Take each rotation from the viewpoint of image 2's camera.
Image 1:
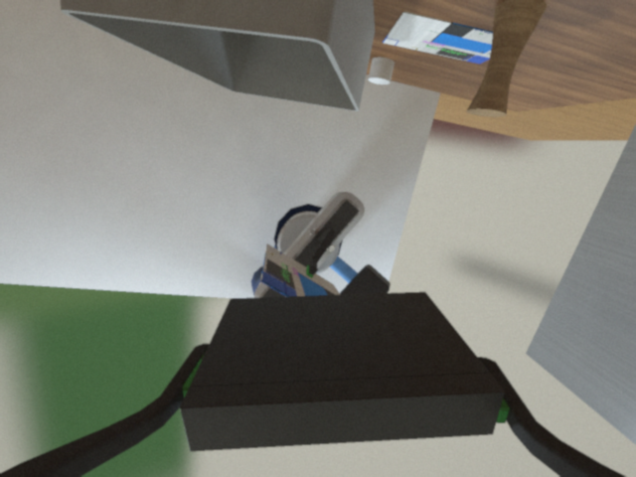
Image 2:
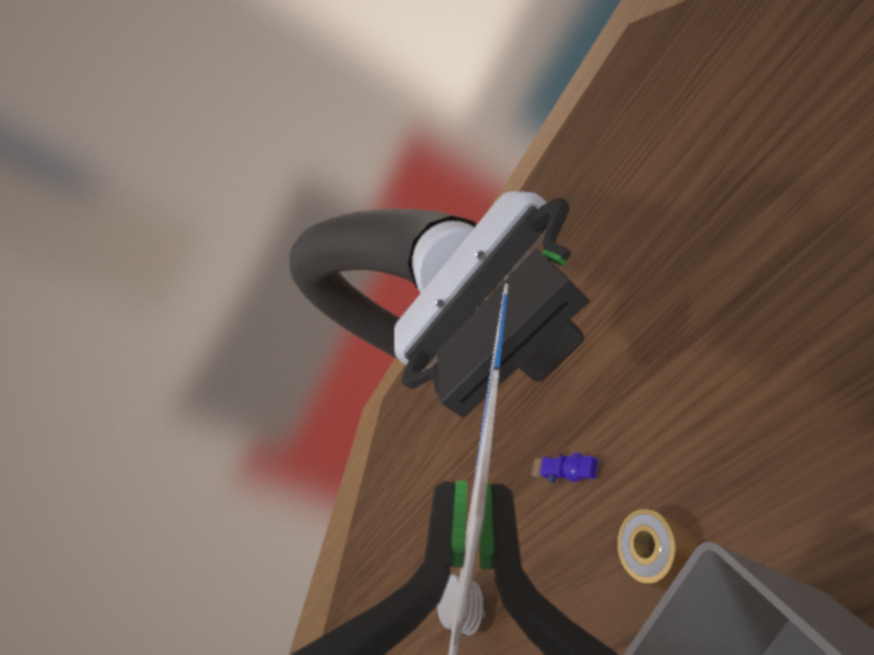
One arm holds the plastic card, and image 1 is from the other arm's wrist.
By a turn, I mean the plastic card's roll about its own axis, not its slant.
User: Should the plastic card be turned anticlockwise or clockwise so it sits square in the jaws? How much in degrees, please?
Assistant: 6 degrees anticlockwise
